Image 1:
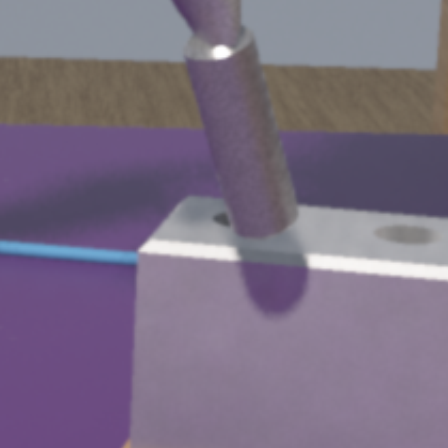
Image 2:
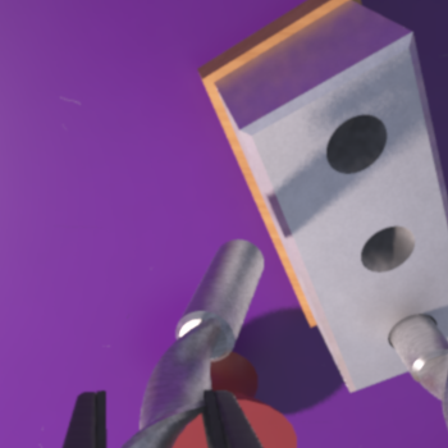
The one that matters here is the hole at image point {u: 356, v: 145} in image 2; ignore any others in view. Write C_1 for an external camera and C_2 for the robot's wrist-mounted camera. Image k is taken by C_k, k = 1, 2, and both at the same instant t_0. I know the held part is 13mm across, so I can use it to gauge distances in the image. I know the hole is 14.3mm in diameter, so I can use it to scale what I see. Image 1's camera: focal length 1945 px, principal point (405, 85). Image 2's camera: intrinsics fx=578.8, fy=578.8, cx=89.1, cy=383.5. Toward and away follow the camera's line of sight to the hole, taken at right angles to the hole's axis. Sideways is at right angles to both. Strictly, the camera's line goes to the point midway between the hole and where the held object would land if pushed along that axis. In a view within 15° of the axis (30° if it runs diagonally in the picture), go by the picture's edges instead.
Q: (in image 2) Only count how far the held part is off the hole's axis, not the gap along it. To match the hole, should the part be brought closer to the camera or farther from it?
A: Closer
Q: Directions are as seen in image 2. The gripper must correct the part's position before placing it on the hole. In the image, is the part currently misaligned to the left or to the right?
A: To the left
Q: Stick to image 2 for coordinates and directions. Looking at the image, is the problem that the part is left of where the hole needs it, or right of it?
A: It's left of it.
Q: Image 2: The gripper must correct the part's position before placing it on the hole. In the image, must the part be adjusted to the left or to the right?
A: To the right
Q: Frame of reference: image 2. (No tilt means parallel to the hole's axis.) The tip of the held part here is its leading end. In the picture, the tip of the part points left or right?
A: right
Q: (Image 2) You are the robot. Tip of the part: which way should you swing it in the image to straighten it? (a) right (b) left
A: b
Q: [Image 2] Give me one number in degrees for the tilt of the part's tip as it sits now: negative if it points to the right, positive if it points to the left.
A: -16°
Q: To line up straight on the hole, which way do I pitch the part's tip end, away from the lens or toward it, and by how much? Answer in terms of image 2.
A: Toward the lens, 16°
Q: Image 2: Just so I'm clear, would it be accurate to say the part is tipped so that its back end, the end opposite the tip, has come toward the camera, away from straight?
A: Yes
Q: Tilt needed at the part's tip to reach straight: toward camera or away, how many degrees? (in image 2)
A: Toward, 16°
